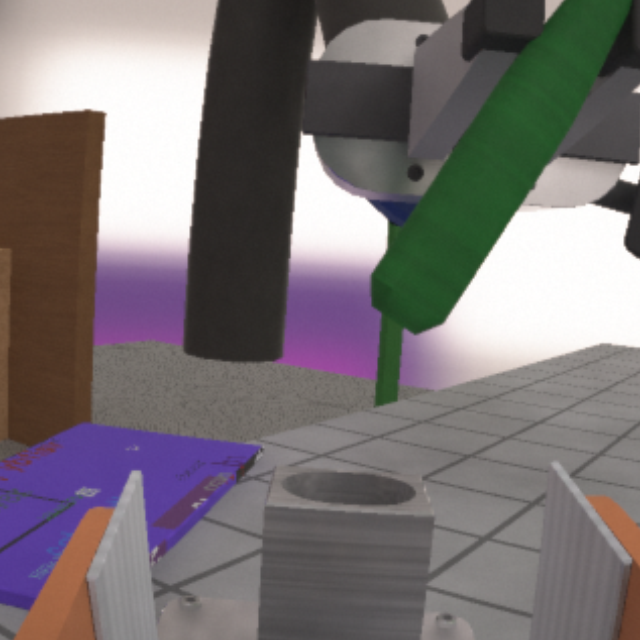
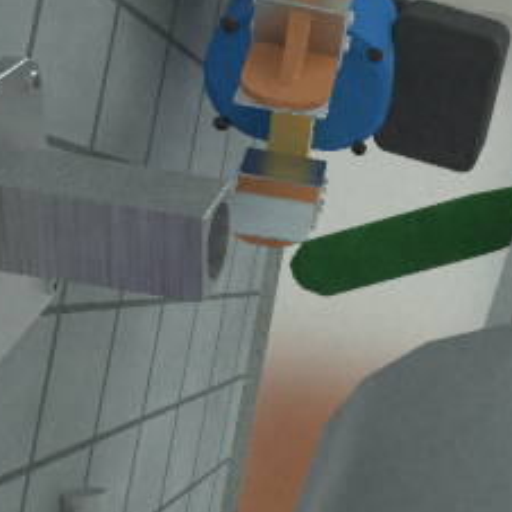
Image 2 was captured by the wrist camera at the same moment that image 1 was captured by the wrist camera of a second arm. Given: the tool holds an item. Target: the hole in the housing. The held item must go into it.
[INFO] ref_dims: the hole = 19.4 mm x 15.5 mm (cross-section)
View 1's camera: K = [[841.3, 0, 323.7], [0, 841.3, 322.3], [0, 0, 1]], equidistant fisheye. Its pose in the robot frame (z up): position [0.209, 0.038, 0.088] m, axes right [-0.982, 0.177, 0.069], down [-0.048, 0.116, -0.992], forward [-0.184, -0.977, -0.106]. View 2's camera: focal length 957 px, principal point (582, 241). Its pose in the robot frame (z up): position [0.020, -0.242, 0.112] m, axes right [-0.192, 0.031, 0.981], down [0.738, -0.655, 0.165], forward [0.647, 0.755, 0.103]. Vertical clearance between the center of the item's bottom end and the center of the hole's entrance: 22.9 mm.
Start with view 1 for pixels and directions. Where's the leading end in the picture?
(393, 320)

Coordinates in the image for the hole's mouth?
(349, 487)

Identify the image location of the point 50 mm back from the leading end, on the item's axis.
(558, 67)

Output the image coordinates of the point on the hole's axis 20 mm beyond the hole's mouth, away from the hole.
(359, 350)

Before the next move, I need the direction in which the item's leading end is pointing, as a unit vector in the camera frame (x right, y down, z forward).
[-0.55, 0.83, 0.05]

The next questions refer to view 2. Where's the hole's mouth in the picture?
(218, 241)

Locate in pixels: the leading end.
(300, 273)

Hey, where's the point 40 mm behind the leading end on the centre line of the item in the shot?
(469, 227)

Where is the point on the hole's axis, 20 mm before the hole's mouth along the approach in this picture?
(304, 254)

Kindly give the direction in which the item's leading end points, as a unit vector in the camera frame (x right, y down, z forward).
[-0.95, 0.25, 0.19]

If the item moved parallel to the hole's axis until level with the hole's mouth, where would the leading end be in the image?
(194, 256)

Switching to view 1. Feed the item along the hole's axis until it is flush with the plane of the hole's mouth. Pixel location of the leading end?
(381, 460)

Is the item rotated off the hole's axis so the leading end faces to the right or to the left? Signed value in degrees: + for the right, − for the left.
-29.3

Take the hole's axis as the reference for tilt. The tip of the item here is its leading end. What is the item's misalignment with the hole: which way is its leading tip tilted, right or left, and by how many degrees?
Left, 29.3 degrees

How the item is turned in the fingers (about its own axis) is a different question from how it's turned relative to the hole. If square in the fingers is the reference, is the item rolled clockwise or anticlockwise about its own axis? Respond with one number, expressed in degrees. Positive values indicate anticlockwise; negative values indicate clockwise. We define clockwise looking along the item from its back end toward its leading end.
20.7

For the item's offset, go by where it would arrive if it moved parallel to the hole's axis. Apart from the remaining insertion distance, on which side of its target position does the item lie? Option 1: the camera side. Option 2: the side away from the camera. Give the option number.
2

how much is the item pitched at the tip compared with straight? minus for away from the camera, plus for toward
+5.0°

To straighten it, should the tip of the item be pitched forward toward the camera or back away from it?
The tip should be pitched back away from the camera.

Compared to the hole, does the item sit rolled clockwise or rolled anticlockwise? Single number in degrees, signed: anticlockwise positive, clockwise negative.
19.9

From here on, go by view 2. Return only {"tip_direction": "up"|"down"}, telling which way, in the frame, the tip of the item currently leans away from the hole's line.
{"tip_direction": "down"}
